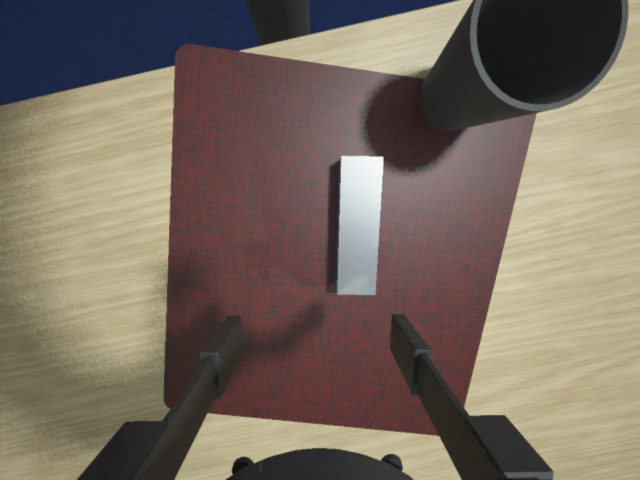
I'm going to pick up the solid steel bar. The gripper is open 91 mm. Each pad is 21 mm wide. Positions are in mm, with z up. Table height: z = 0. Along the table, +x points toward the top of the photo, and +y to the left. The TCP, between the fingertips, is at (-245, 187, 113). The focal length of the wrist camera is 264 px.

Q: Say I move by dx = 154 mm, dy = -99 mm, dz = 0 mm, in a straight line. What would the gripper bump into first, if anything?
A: Nothing

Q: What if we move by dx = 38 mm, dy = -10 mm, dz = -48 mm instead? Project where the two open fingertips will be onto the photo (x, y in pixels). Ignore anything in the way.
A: (269, 255) and (387, 254)

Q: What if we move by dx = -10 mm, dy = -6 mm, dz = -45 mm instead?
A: (266, 316) and (381, 315)

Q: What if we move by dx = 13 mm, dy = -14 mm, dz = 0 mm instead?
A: (264, 313) and (414, 311)

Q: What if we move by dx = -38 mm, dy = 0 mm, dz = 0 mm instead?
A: (245, 389) and (387, 387)

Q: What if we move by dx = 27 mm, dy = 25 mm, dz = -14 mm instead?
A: (207, 284) and (348, 282)

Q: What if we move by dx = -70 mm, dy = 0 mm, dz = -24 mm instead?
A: (255, 404) and (377, 402)

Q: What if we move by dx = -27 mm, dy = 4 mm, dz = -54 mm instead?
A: (256, 331) and (366, 329)

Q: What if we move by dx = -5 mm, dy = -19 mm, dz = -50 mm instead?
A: (283, 307) and (396, 306)
